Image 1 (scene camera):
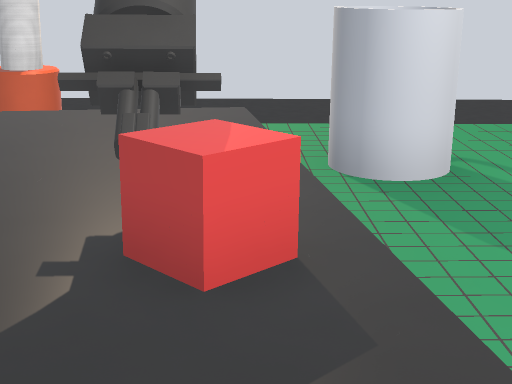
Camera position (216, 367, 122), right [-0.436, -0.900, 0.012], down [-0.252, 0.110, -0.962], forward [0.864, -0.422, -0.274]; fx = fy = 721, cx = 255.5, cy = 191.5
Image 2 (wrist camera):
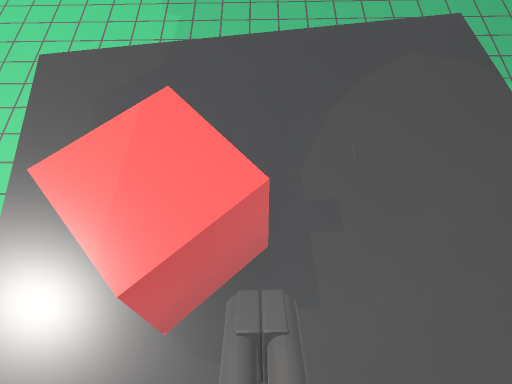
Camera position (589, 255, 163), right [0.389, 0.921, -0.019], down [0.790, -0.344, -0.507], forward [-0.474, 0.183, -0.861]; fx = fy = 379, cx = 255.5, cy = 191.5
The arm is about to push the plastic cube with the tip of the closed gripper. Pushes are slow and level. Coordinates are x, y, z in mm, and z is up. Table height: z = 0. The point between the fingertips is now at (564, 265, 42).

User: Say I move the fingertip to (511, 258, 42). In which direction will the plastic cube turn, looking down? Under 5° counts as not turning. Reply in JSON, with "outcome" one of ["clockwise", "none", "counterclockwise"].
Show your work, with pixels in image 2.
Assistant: The push goes from (261, 315) to (189, 189).
In image 2, it goes mostly up.
The center of mass is at (165, 213). Projected to the push's height, it's at (158, 198).
The push's line passes right of the center of mass.
Pushing up, right of the center of mass, turns it counterclockwise.
Answer: {"outcome": "counterclockwise"}

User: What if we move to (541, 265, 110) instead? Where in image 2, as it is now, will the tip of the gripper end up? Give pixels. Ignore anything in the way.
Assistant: (210, 115)

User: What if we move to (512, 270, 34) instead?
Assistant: (221, 190)

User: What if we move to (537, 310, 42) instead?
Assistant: (346, 195)

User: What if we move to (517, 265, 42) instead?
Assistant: (211, 196)

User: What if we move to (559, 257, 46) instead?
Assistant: (231, 307)

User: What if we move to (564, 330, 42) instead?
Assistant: (435, 238)

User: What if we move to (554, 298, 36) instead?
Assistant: (336, 253)
